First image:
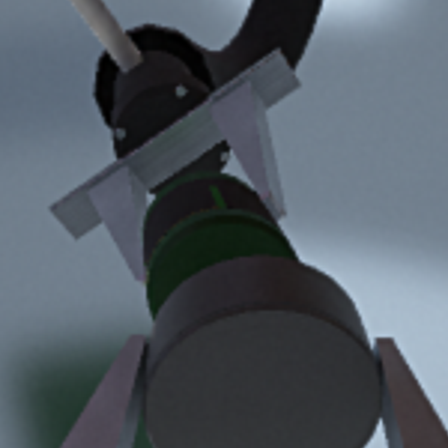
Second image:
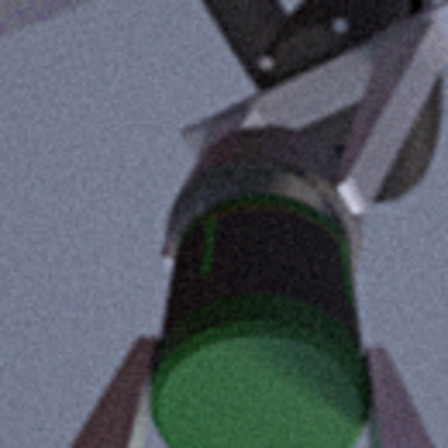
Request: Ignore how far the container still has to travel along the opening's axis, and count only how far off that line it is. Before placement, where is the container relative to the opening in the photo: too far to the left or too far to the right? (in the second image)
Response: It's too far to the right.

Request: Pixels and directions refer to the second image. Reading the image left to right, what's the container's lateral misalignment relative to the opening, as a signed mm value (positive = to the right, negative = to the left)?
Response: +2 mm

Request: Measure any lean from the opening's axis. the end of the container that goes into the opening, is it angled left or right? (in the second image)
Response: left

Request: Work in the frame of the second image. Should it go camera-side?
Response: No.
